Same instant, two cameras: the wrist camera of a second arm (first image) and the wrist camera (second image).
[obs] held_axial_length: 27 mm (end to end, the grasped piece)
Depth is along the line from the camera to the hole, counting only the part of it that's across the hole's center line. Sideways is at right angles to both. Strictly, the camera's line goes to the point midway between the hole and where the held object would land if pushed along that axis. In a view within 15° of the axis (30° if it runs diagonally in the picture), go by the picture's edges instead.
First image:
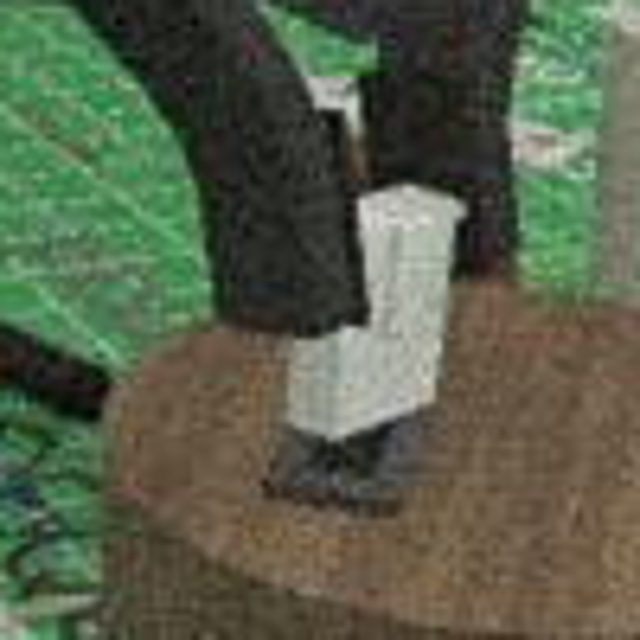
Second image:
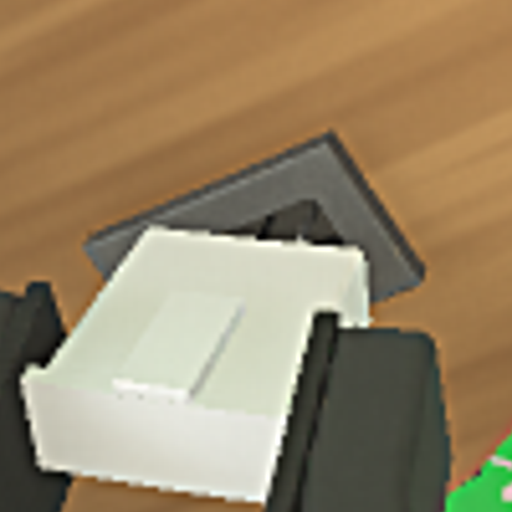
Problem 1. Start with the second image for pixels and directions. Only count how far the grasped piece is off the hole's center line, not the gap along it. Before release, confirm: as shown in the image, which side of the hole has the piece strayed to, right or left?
Right
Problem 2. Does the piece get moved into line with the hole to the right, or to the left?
left
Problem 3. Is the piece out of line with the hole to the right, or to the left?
right
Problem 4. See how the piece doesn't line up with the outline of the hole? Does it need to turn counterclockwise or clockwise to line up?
counterclockwise
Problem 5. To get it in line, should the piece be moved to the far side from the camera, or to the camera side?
To the far side from the camera, 4.1 mm.
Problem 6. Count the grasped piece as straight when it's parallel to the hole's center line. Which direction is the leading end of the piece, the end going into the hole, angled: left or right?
right
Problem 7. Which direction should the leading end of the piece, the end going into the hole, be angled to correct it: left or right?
left
